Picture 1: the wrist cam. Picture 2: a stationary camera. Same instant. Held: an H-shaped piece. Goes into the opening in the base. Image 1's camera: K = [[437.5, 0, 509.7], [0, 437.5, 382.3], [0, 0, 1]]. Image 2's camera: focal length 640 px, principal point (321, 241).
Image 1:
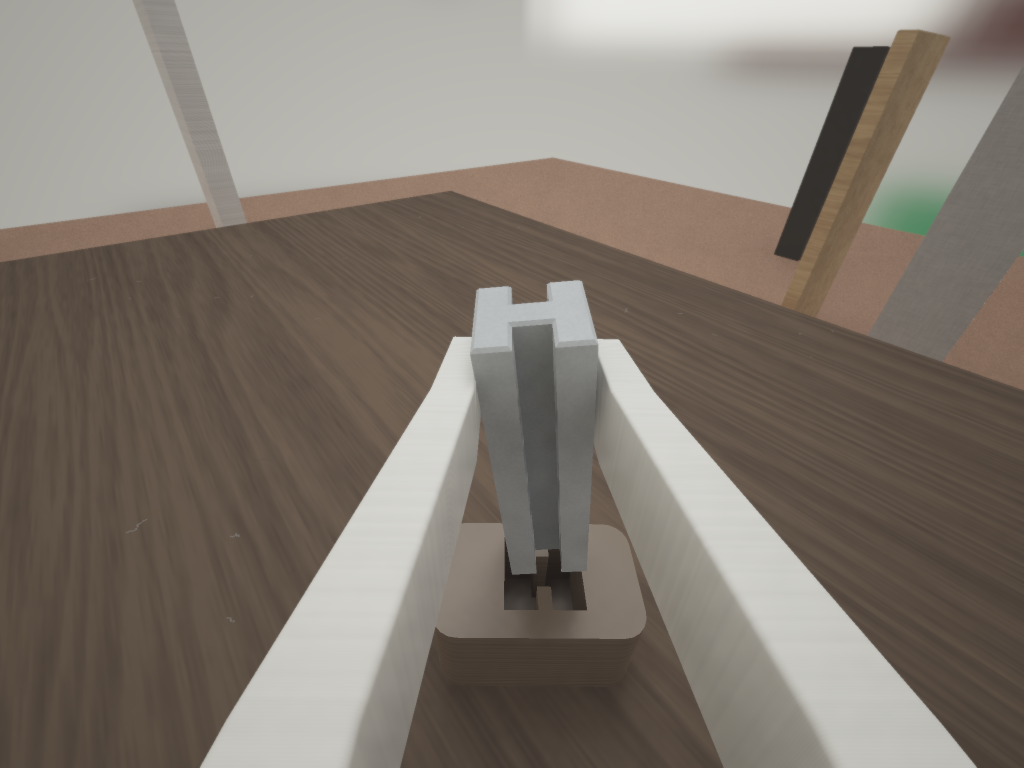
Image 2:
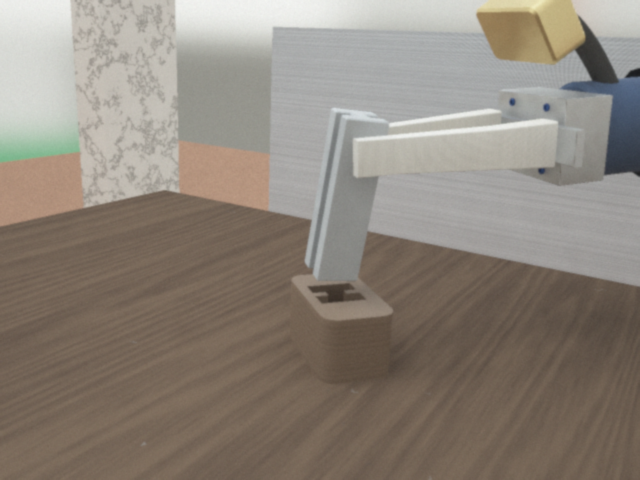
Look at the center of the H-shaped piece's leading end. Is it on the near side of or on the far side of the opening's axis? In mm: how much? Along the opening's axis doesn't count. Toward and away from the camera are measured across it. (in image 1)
4.4 mm to the far side
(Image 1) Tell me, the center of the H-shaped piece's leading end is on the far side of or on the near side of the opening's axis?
Far side
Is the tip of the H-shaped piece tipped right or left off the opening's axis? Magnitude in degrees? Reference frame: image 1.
5° right
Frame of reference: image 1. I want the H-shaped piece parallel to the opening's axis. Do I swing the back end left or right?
Right
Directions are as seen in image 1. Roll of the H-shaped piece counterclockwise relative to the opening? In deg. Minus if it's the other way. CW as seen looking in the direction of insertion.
0
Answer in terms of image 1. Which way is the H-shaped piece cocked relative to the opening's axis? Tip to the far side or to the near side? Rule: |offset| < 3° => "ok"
Far side
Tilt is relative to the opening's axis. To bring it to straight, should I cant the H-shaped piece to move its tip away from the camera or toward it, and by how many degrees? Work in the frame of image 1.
Tip toward the camera, 6°
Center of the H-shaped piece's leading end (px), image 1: (546, 539)
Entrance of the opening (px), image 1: (543, 571)
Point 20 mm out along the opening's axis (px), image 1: (546, 539)
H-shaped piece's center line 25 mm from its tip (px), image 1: (544, 500)
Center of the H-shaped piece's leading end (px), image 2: (330, 272)
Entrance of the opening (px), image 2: (336, 292)
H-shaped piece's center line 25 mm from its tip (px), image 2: (337, 234)
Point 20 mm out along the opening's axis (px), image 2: (337, 262)
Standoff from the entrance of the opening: 13.5 mm
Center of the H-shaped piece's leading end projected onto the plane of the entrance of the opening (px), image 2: (329, 292)
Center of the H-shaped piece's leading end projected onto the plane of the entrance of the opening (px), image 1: (544, 560)
